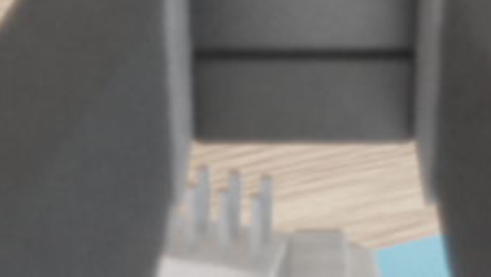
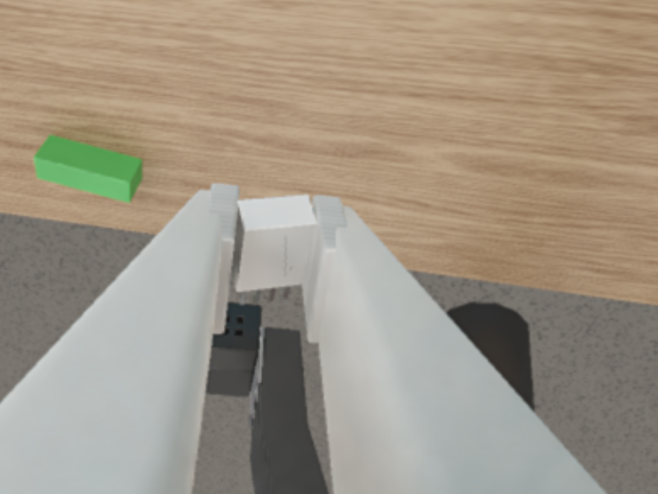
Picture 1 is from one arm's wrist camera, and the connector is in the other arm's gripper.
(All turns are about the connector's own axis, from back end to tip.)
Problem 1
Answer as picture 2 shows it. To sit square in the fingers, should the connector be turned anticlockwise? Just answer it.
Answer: No
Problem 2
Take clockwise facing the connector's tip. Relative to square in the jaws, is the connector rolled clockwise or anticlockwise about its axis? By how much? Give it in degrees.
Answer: Clockwise, 15.0°
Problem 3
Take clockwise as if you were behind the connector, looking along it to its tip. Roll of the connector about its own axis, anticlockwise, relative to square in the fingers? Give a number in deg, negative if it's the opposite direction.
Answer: +15.0
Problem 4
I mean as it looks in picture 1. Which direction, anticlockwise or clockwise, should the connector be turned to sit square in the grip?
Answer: Anticlockwise
